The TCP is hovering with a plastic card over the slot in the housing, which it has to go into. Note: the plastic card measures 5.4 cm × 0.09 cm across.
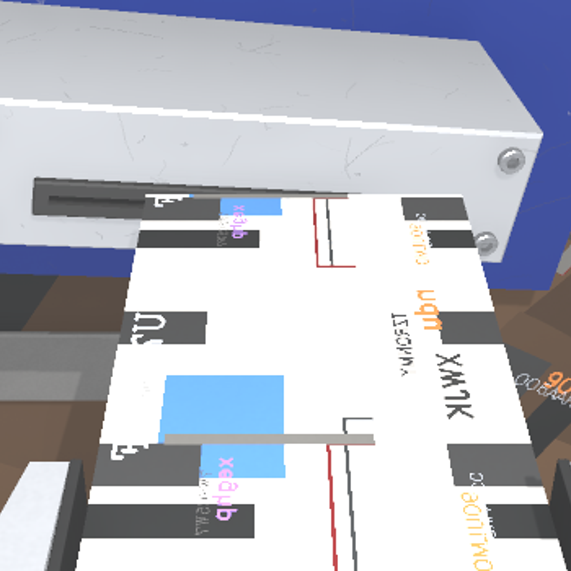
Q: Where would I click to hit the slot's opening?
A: [202, 207]
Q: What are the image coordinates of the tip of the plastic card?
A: [303, 195]
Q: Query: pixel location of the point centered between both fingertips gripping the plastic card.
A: [318, 505]
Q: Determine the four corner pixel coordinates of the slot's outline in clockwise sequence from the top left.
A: [51, 195], [345, 209], [343, 217], [51, 204]
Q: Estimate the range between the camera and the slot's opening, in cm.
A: 19.4 cm
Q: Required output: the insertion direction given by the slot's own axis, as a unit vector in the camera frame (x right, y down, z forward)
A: [-0.15, -0.49, 0.86]
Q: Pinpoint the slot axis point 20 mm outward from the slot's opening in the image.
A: [213, 277]
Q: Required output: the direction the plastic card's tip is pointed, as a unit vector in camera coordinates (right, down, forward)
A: [0.00, -0.47, 0.88]
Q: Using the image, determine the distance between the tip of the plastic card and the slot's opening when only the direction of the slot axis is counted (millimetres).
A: 11.0 mm
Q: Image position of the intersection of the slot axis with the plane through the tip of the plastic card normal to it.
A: [208, 244]
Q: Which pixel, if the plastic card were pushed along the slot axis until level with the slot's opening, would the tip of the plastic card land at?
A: [293, 160]
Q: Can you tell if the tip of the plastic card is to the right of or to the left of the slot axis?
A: Right
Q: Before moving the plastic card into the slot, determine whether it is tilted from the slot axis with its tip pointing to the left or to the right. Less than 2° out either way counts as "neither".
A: Right
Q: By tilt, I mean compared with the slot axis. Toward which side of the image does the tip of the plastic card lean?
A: Right
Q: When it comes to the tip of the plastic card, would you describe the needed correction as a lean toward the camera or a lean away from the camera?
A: Toward
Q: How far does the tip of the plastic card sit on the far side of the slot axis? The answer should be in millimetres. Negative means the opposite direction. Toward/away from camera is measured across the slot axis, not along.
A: -5.5
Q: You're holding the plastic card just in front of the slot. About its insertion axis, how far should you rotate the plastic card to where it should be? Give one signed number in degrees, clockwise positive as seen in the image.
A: +9°
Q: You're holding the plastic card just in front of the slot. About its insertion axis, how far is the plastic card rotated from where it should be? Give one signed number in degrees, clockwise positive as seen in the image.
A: -9°
